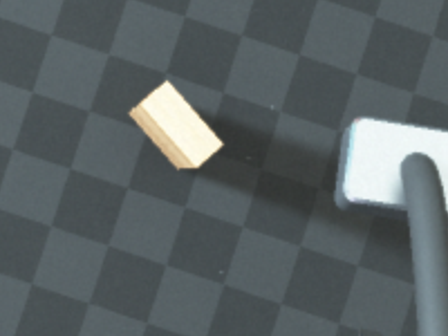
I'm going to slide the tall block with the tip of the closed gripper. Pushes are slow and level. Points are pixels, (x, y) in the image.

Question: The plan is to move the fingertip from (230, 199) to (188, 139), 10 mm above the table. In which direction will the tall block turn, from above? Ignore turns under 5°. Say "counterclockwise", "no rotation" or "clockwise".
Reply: counterclockwise
